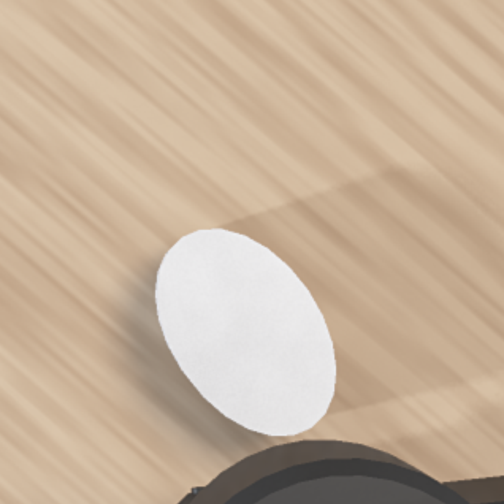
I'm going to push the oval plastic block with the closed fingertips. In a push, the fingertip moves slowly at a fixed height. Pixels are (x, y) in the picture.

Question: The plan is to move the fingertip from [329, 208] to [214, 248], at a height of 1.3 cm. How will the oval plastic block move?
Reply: It slides, and turns counterclockwise by about 35° (seen from above).
